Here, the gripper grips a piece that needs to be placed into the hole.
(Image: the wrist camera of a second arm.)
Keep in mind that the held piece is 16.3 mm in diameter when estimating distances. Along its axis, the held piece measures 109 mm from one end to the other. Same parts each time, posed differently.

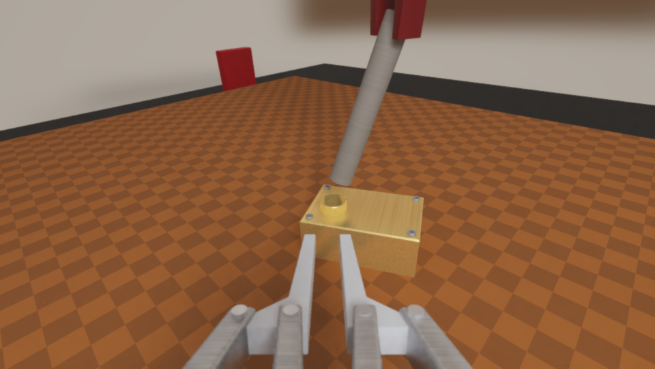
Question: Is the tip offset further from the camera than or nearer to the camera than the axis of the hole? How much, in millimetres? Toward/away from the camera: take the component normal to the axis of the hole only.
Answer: further, 4.5 mm
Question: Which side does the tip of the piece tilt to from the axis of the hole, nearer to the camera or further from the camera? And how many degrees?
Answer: nearer, 4.6 deg
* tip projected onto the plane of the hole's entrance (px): (340, 196)
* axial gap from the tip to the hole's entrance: 13.9 mm

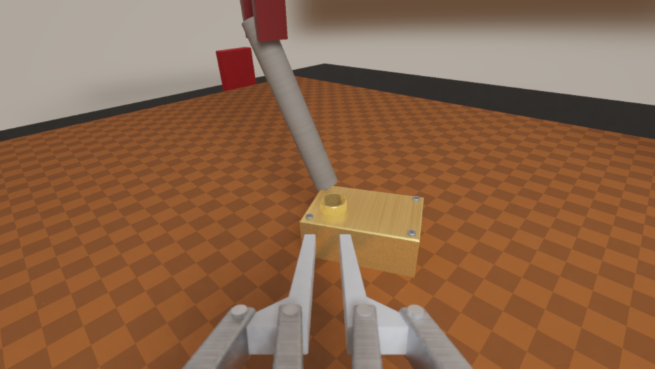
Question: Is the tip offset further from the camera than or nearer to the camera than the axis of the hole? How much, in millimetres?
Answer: nearer, 2.3 mm
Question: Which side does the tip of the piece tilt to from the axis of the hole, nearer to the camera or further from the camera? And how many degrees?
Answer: nearer, 4.5 deg
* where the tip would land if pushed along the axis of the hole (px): (327, 201)
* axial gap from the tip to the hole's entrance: 15.0 mm

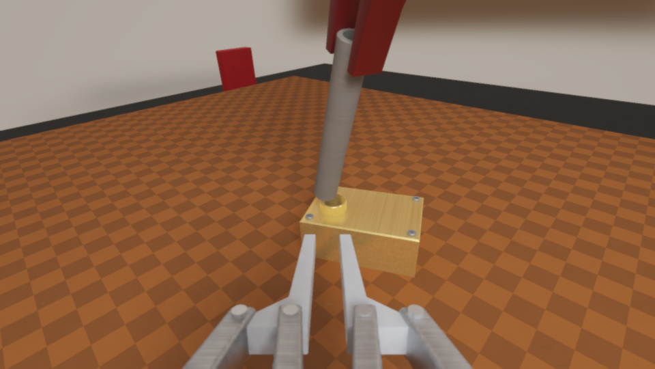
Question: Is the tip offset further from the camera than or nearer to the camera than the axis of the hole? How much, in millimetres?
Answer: nearer, 1.8 mm
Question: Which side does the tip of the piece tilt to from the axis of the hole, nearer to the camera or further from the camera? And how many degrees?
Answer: further, 18.1 deg
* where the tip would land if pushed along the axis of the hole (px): (325, 201)
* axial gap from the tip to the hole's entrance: 7.8 mm

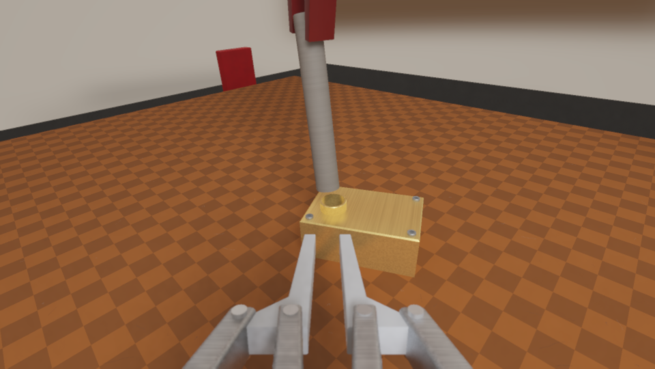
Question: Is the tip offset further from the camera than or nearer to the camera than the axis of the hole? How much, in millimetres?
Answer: nearer, 1.2 mm
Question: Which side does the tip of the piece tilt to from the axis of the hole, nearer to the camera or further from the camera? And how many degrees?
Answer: nearer, 9.1 deg
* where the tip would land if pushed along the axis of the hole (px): (328, 200)
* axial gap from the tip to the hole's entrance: 11.0 mm

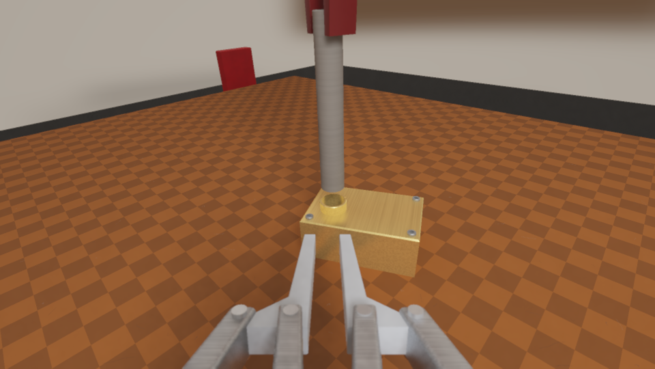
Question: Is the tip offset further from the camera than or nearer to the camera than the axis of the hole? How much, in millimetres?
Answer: 0.0 mm
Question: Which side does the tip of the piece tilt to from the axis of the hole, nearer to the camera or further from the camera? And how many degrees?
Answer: 0.0 deg
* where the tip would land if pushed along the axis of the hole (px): (333, 199)
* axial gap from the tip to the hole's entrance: 11.4 mm

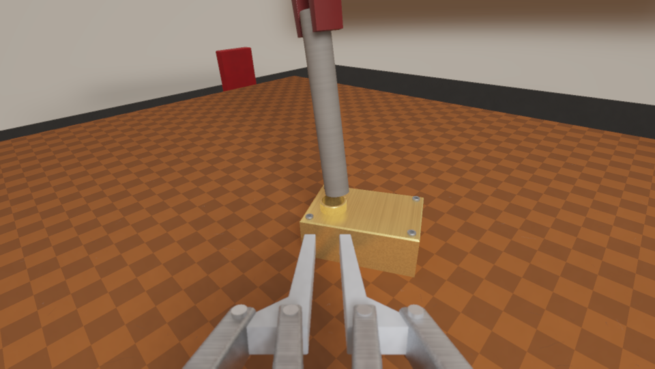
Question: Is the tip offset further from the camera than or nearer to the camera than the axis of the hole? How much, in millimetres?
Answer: nearer, 10.8 mm
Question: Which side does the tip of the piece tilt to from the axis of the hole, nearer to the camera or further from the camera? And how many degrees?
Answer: nearer, 9.4 deg
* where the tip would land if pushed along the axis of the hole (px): (337, 208)
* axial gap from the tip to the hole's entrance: 13.1 mm

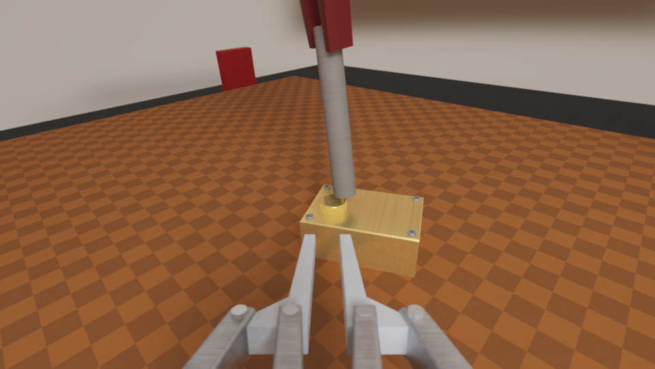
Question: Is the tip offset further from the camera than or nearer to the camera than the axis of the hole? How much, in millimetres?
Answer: further, 0.5 mm
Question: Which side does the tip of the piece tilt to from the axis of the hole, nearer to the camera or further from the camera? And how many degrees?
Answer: nearer, 10.3 deg
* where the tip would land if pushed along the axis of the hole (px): (345, 199)
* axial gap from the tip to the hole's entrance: 4.5 mm
